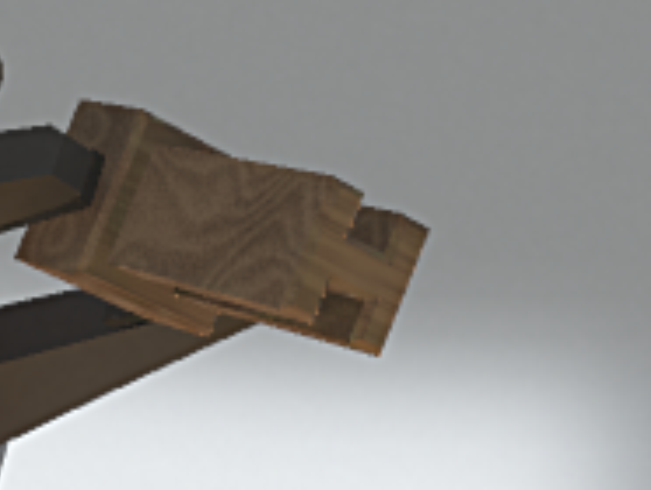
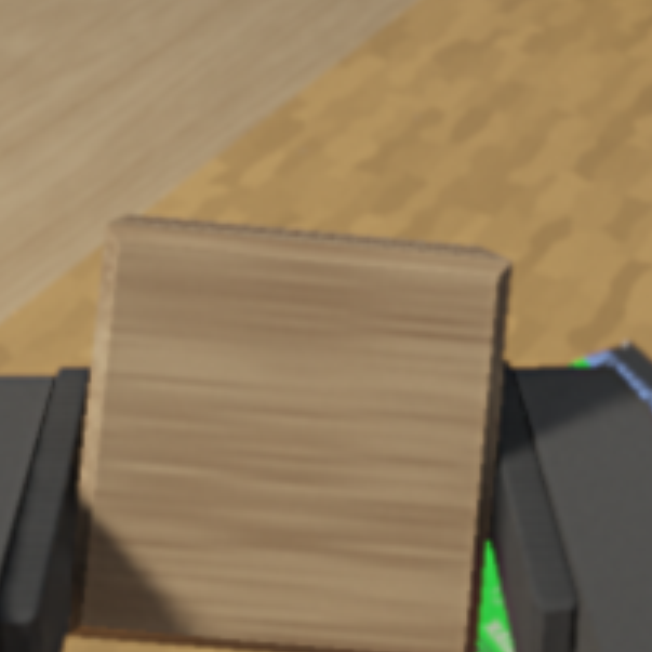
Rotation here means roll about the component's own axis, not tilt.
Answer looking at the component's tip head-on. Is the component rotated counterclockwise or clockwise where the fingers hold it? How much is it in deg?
Counterclockwise, 6°
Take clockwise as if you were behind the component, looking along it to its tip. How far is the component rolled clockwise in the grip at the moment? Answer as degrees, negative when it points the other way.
6
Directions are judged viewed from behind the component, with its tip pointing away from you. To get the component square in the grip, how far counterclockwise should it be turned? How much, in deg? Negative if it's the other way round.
6
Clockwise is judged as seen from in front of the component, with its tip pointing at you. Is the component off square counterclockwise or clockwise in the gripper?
Counterclockwise
